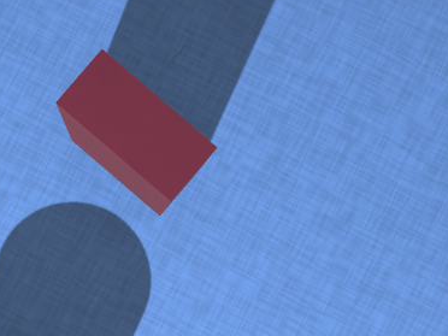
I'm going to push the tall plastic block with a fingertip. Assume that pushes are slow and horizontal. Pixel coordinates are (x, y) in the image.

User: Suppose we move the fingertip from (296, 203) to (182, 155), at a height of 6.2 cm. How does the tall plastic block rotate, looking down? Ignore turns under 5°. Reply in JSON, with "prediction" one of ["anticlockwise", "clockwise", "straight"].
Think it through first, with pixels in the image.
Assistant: In the image, it goes mostly left.
The center of mass is at (134, 143). Projected to the push's height, it's at (135, 136).
The push's line passes through the center of mass.
Pushing left, through the center of mass, slides it with almost no turn.
Answer: {"prediction": "straight"}
